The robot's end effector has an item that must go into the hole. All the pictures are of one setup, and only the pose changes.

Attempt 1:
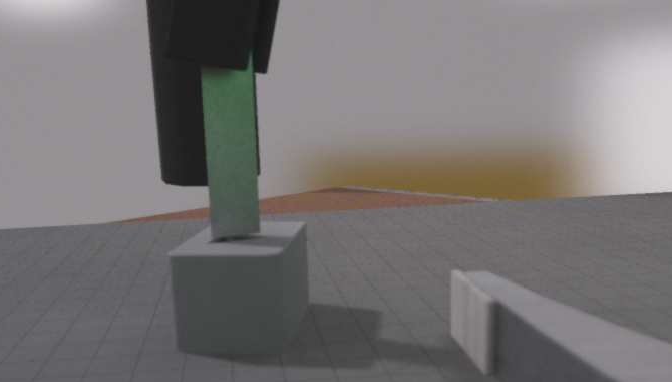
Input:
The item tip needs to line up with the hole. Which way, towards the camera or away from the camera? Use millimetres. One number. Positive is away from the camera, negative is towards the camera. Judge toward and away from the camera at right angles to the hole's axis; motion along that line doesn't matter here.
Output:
0.0
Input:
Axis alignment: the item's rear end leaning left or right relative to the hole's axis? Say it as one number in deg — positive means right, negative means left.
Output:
0.0
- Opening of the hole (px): (232, 237)
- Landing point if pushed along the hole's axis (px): (232, 237)
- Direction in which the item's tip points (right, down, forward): [0.05, 0.98, 0.19]
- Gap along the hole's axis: 1.2 mm

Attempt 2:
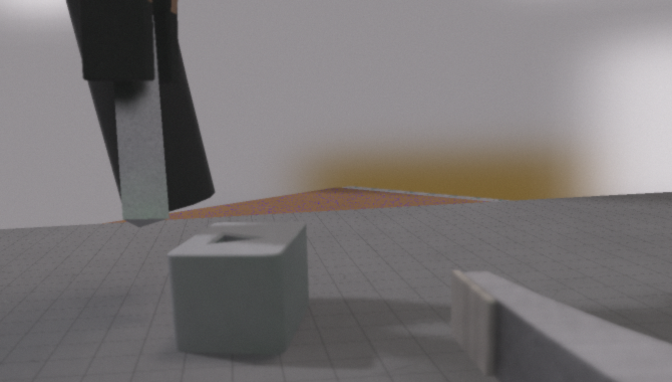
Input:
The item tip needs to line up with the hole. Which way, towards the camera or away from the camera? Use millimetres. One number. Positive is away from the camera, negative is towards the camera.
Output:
-18.2
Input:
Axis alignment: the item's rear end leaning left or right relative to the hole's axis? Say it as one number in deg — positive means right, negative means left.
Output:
-0.7
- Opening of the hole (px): (232, 237)
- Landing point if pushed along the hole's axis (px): (144, 231)
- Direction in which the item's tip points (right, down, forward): [0.10, 0.98, -0.17]
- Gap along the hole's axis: 2.8 mm

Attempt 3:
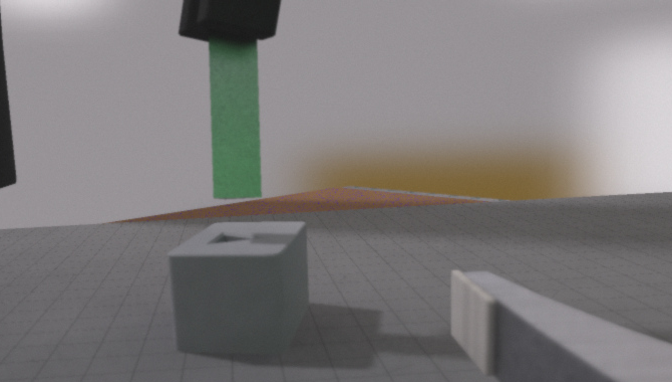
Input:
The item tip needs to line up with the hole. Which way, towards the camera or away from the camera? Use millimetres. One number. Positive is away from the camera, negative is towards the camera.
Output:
-2.3
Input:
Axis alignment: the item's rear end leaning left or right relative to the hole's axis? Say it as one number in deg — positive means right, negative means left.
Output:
1.6
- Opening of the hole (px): (232, 237)
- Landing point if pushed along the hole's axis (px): (235, 236)
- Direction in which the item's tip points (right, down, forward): [0.03, 1.00, 0.03]
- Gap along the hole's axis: 9.9 mm

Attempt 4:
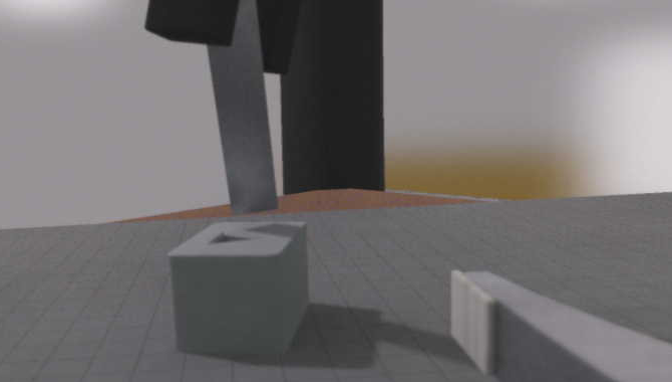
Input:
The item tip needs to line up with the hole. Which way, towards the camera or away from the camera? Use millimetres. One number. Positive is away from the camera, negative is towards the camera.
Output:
-15.7
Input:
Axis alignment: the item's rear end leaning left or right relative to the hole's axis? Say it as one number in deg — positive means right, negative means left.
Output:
-4.2
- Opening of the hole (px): (232, 237)
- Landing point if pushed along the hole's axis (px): (254, 226)
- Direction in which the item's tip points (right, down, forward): [0.11, 0.85, 0.52]
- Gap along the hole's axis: 5.5 mm

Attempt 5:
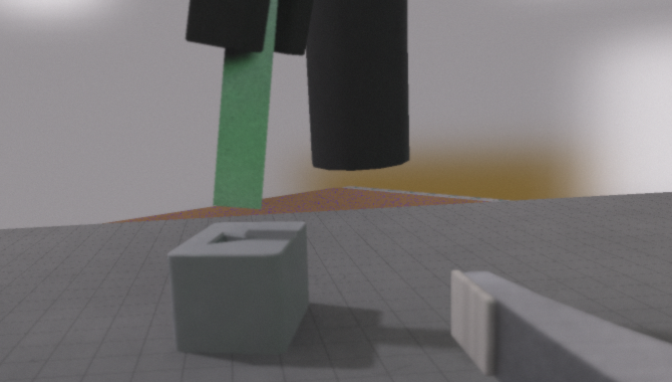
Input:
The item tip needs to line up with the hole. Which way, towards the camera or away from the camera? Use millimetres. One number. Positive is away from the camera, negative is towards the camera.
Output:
-6.0
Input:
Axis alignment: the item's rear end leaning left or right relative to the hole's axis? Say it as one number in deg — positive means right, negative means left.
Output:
7.7
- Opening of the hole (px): (232, 237)
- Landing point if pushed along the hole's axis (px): (235, 233)
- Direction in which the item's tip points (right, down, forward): [-0.08, 1.00, 0.04]
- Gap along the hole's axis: 7.0 mm

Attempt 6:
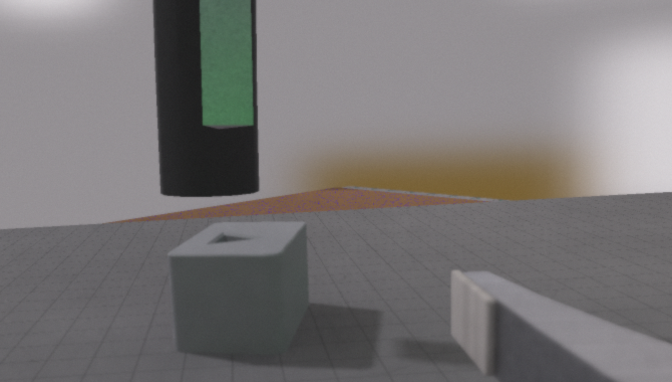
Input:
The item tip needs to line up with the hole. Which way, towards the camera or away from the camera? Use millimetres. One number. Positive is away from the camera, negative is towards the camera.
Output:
-2.3
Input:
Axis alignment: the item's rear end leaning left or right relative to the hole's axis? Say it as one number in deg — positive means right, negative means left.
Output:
1.9
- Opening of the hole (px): (232, 237)
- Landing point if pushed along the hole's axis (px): (231, 236)
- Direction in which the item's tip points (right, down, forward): [0.02, 1.00, 0.08]
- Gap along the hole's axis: 28.3 mm

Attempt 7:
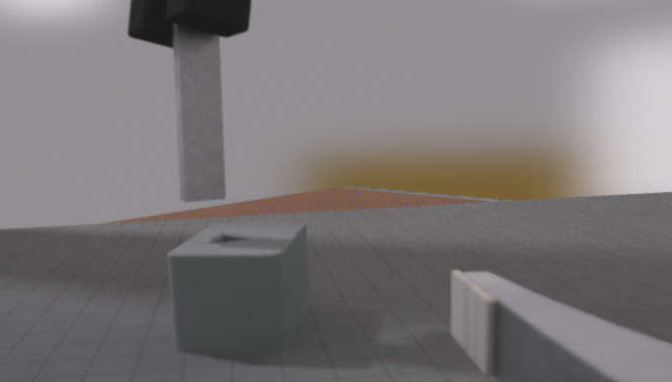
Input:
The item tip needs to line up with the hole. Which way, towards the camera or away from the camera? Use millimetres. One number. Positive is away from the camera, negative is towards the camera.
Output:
-2.0
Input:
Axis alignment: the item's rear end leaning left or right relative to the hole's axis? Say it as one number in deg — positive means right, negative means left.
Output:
1.2
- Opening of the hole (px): (232, 237)
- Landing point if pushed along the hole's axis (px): (199, 238)
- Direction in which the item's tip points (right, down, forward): [0.03, 0.99, 0.12]
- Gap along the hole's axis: 10.0 mm

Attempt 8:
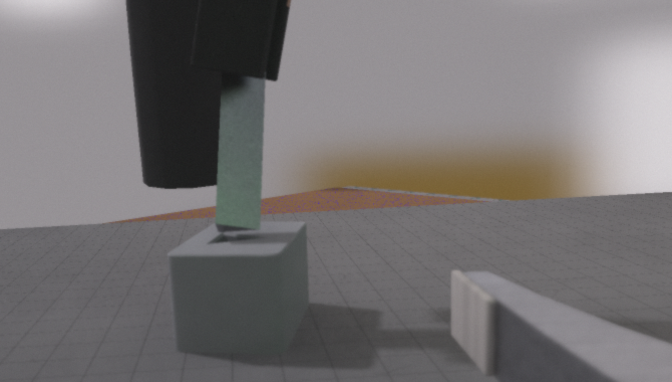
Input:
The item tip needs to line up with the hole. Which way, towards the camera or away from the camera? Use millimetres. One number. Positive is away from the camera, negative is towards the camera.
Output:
0.2
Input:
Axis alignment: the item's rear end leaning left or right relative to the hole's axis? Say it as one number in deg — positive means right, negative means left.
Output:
5.6
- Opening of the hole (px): (232, 237)
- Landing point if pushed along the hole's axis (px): (231, 238)
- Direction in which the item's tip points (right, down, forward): [-0.03, 0.99, -0.16]
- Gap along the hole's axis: 2.5 mm
